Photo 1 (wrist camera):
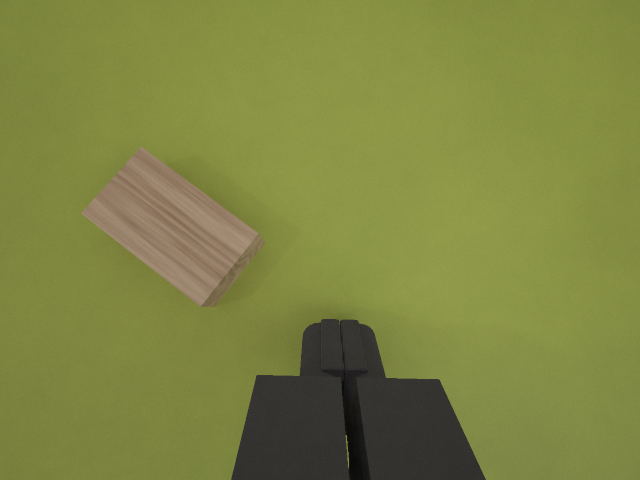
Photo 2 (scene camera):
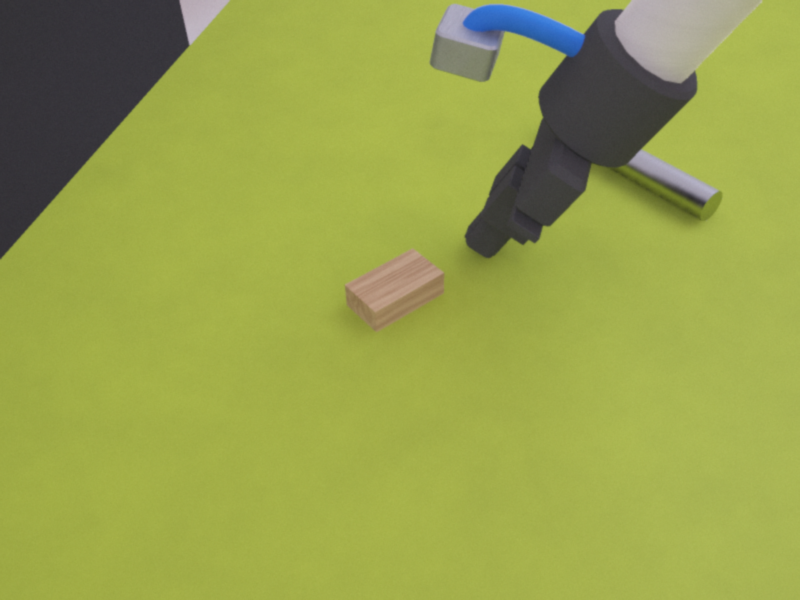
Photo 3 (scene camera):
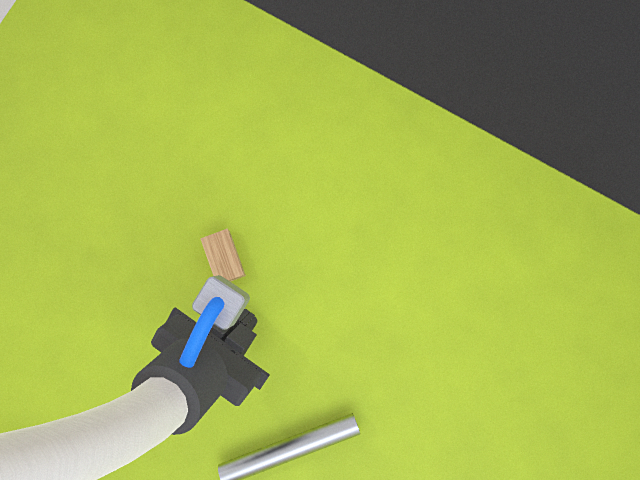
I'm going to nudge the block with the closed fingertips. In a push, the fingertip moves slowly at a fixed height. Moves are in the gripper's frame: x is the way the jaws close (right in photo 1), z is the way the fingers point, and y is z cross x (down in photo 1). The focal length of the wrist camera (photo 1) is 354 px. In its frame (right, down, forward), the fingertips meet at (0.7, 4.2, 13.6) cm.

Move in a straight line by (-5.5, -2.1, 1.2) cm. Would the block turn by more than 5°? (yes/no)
yes
